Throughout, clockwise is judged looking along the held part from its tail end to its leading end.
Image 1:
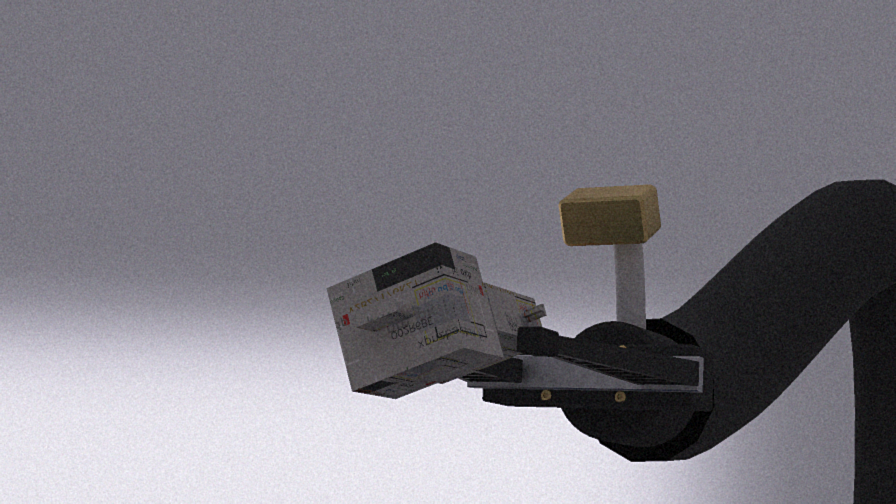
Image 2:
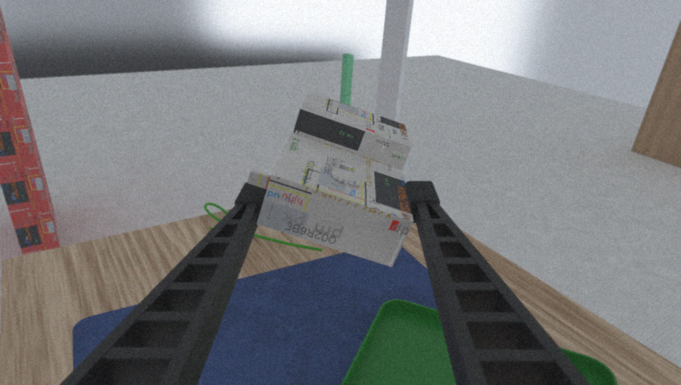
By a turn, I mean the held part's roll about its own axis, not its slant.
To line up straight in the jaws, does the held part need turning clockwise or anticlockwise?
anticlockwise

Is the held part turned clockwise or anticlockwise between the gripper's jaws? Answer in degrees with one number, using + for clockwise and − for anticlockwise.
20.0

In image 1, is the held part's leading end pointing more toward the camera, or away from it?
toward
